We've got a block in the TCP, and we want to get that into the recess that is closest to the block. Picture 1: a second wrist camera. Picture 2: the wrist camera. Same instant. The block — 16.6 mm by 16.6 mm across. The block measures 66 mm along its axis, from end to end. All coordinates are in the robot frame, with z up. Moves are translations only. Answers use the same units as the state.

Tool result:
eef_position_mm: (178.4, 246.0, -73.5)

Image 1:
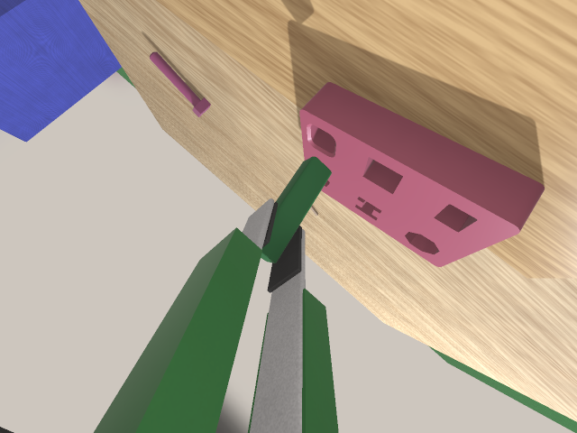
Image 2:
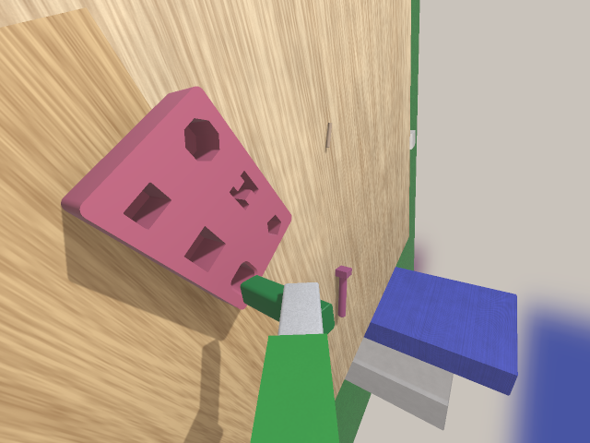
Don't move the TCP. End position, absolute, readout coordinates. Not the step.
(178.4, 246.0, -73.5)
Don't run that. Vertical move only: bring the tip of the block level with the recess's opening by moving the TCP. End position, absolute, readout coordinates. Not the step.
(178.4, 246.0, -95.8)
